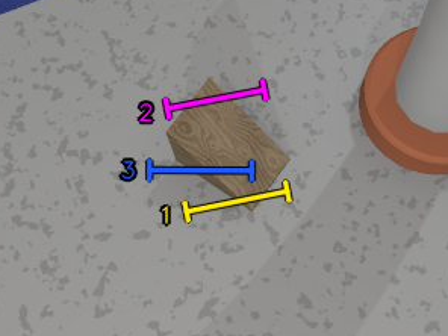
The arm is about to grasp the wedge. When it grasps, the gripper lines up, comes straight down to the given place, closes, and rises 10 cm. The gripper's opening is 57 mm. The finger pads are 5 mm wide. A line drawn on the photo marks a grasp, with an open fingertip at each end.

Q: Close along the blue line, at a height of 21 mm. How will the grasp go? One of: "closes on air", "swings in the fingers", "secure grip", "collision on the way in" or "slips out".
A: slips out
